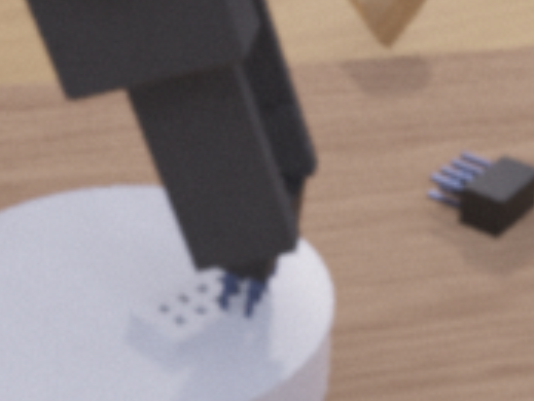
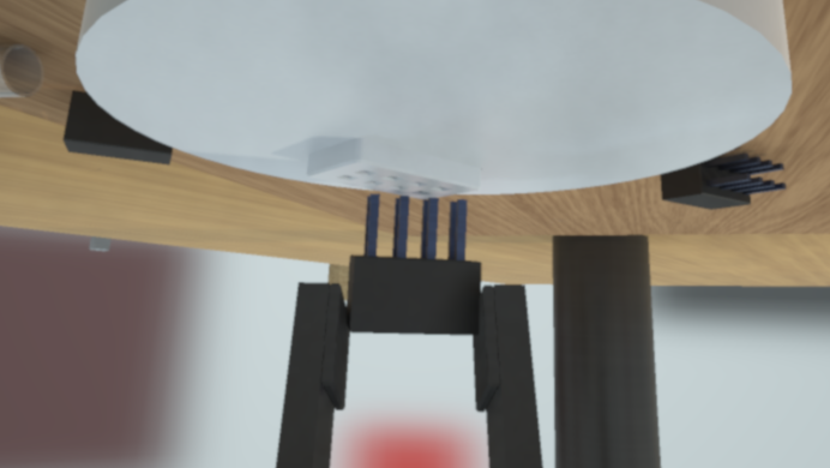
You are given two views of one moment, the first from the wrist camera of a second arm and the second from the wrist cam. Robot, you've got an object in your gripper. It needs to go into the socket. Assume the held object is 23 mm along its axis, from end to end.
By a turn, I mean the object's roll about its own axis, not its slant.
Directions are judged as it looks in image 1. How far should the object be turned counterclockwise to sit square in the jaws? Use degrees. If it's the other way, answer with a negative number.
10
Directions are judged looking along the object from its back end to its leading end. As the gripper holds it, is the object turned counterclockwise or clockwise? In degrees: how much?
10 degrees clockwise
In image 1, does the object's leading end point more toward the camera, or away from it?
Away
